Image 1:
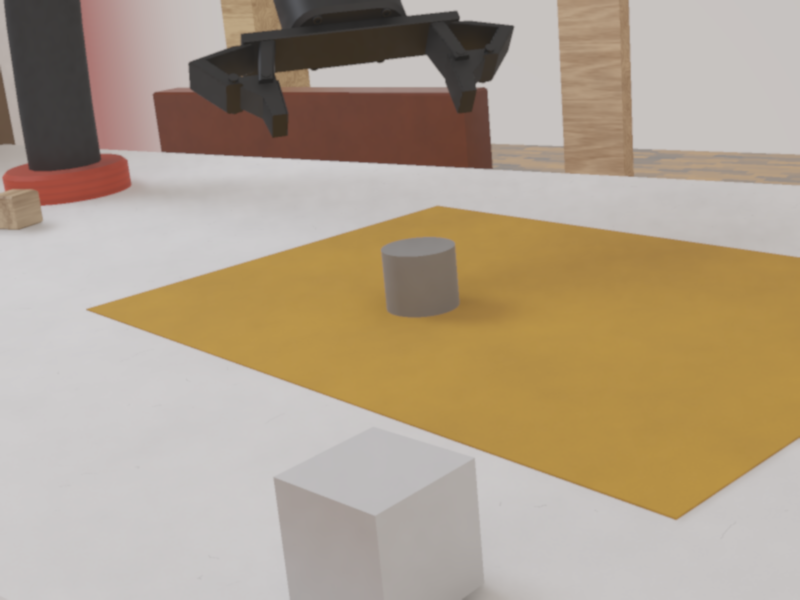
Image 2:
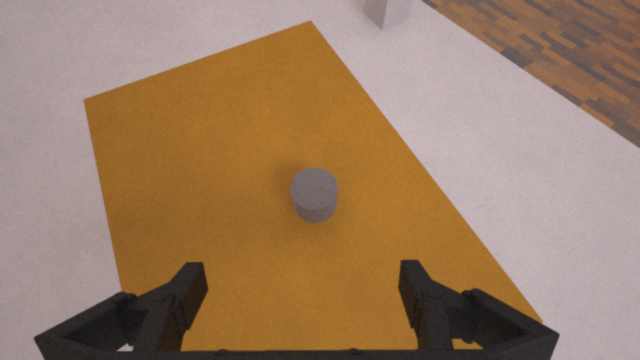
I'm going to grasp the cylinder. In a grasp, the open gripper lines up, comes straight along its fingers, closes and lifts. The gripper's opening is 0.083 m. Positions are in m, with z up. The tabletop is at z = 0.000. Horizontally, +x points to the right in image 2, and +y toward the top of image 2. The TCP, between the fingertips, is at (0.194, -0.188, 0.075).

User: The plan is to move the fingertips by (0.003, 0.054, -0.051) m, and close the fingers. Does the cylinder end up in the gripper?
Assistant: No.
